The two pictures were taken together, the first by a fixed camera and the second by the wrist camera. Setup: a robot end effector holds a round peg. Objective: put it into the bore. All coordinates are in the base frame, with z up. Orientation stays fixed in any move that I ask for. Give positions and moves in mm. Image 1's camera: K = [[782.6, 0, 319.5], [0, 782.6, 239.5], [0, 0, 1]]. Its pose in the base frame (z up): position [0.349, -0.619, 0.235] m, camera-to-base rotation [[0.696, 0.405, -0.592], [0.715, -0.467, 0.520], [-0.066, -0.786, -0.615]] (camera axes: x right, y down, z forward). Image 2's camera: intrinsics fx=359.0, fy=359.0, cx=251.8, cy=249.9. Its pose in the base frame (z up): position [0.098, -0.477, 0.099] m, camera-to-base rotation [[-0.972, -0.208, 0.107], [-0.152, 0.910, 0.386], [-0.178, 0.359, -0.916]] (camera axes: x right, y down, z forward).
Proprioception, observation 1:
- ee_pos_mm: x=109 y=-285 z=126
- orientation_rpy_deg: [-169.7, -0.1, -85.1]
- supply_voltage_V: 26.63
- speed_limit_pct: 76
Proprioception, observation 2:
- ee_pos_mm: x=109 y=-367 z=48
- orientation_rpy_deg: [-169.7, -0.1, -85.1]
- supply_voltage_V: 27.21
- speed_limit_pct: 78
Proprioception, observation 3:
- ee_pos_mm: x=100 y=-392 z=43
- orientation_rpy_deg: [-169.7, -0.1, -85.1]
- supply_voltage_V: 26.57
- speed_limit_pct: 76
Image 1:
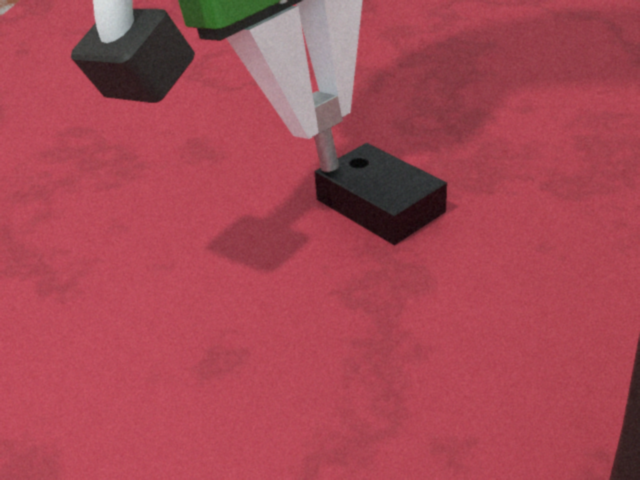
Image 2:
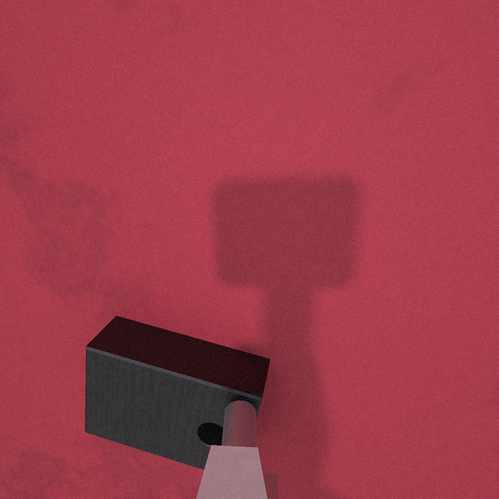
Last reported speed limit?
76%

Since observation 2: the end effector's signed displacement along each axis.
x=-9 y=-25 z=-5

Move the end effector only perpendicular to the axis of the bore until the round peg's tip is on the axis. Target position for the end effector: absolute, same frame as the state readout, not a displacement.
x=107 y=-379 z=43
